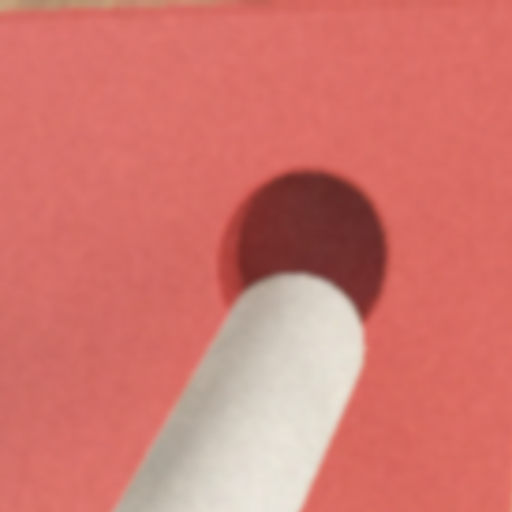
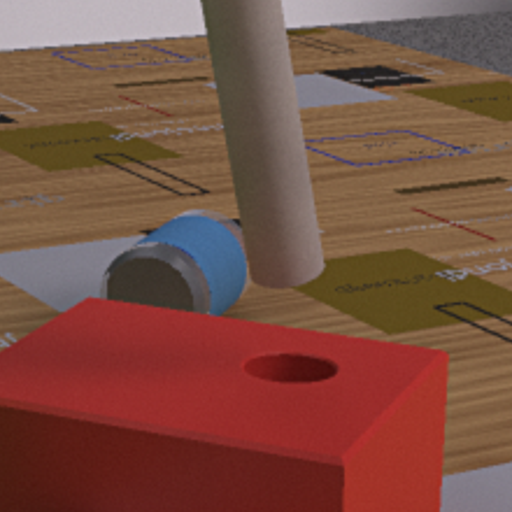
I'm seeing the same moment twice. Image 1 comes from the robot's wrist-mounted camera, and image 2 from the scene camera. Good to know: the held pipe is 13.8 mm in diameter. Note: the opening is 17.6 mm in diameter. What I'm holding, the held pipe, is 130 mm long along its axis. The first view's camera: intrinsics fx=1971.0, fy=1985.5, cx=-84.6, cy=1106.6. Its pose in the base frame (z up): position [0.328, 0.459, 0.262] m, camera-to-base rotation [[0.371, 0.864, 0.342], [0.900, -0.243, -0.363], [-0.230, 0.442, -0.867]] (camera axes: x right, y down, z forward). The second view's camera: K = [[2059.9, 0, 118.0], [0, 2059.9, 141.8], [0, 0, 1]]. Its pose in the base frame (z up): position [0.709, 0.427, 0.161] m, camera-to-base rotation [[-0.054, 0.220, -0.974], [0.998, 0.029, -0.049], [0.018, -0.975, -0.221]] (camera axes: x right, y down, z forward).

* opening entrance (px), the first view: (300, 263)
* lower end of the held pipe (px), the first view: (291, 348)
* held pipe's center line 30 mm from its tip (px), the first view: (226, 476)
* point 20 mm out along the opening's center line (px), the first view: (287, 278)
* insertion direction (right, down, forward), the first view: [0.23, -0.44, 0.87]
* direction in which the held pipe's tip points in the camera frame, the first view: [0.32, -0.64, 0.70]
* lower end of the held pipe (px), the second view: (286, 270)
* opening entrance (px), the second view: (289, 366)
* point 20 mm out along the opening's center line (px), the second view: (293, 264)
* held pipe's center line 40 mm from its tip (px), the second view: (252, 70)
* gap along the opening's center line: 20.7 mm
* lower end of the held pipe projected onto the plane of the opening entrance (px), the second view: (282, 376)
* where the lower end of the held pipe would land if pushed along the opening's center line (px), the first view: (304, 326)
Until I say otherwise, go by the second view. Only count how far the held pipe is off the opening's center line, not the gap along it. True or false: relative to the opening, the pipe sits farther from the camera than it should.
False
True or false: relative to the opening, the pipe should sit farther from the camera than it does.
True
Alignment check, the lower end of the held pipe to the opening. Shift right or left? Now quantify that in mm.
right, 1.2 mm
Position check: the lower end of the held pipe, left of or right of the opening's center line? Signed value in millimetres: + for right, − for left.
-1.2
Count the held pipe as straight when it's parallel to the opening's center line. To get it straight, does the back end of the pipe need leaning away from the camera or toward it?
Away from the camera
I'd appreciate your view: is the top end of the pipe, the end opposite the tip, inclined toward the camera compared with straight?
Yes
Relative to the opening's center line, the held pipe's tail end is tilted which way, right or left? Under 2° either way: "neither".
left
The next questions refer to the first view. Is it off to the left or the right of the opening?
right
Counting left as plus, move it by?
1.0 mm
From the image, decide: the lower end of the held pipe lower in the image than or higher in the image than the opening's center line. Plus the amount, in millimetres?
lower, 6.1 mm
